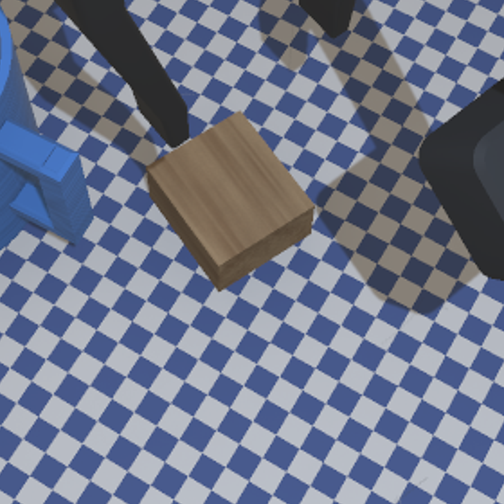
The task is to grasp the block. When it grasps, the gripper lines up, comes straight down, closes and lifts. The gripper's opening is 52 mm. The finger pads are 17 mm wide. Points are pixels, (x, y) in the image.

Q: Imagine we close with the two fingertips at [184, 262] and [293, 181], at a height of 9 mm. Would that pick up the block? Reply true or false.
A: true
